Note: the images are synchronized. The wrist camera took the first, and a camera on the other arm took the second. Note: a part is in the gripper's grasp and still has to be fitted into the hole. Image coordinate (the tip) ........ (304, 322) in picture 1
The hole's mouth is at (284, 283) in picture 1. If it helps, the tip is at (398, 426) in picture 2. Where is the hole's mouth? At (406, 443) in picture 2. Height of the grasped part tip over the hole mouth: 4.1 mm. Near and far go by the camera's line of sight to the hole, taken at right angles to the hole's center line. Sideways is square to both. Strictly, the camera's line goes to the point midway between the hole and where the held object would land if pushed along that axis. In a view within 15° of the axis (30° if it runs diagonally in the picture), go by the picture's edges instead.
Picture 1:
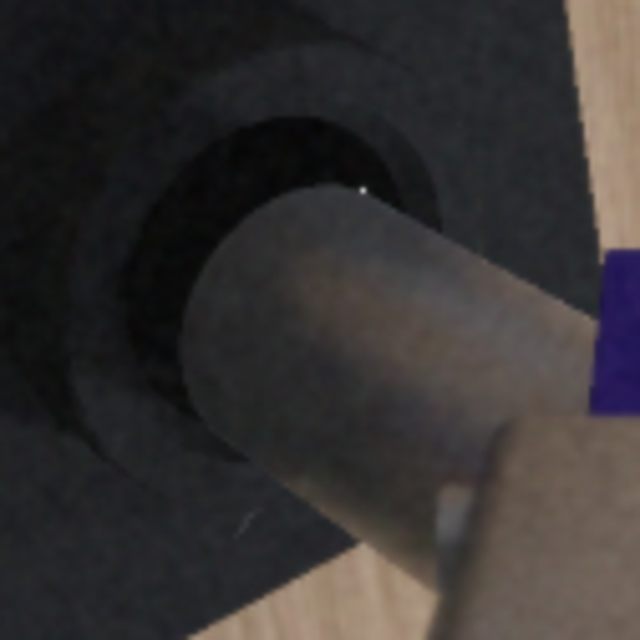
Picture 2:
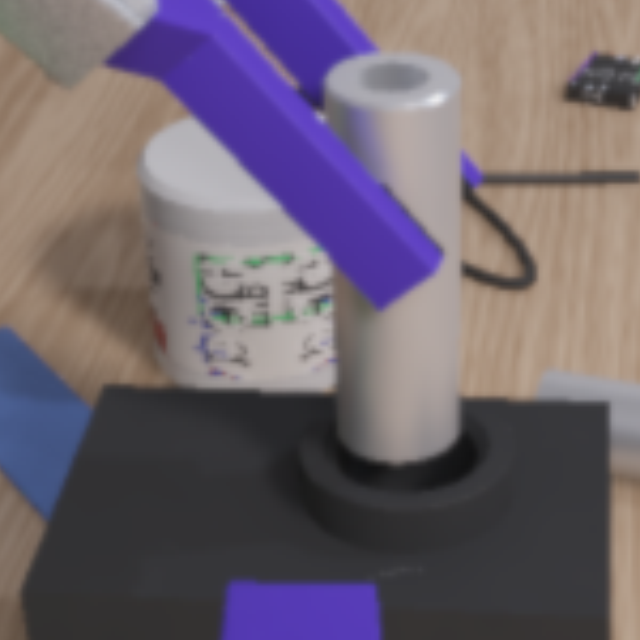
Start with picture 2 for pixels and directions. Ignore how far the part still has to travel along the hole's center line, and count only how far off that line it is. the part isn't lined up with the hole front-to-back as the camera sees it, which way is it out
forward, toward the camera
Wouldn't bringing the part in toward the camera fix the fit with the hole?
No
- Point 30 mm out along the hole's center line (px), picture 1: (535, 441)
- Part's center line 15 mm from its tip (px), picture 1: (424, 400)
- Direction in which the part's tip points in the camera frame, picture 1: [-0.69, -0.25, 0.68]
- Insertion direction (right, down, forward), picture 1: [-0.69, -0.25, 0.68]
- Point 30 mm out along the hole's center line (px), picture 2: (403, 290)
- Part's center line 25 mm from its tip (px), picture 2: (395, 297)
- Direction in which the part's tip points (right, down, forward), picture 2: [0.02, 0.83, 0.56]
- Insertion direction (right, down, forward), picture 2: [0.02, 0.83, 0.56]
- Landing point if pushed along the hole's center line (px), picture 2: (398, 446)
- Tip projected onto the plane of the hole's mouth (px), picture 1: (273, 302)
